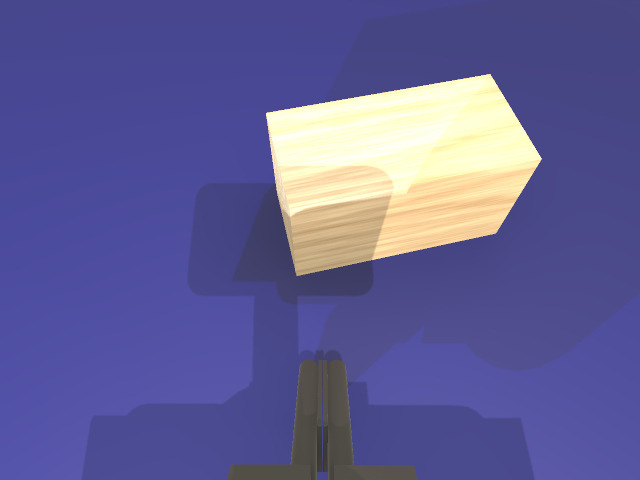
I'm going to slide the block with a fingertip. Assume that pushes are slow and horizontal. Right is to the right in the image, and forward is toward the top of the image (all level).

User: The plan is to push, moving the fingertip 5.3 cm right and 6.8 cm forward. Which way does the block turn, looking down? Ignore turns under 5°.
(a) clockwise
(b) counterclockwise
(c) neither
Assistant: b

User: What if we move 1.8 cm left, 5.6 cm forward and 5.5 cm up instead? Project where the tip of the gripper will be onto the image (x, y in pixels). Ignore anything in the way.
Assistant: (255, 114)
